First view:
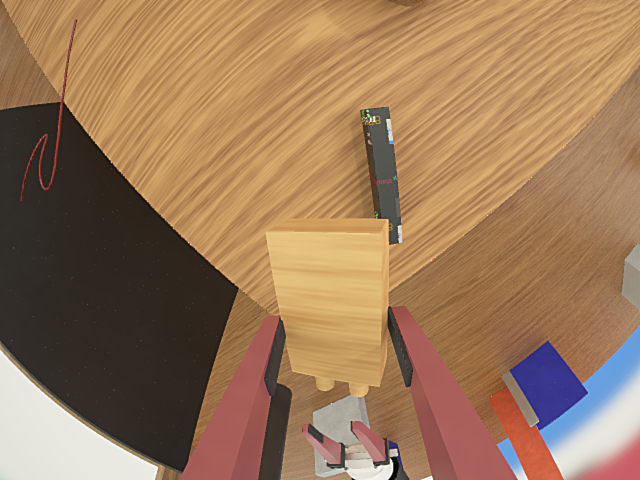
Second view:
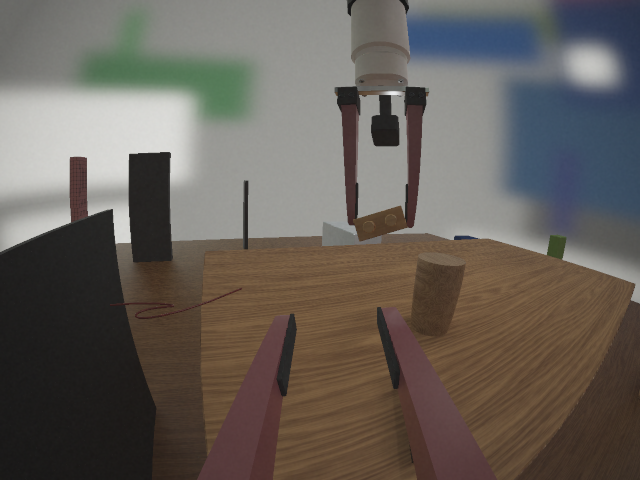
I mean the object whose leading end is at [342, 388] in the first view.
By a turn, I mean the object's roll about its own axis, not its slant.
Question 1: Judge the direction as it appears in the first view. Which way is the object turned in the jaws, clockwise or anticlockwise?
Clockwise
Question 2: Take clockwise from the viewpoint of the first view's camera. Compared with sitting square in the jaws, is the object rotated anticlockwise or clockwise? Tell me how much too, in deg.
Clockwise, 19°
